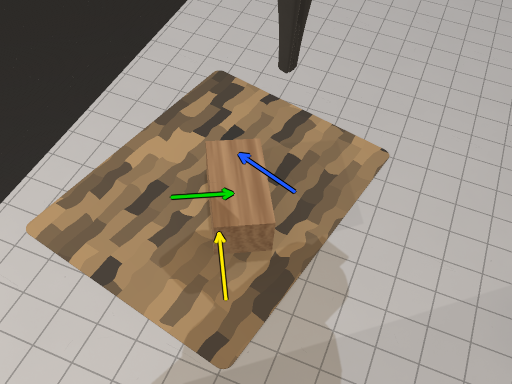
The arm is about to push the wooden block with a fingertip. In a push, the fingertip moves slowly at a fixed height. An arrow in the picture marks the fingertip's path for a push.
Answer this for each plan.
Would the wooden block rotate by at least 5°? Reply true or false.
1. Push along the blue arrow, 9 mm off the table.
true
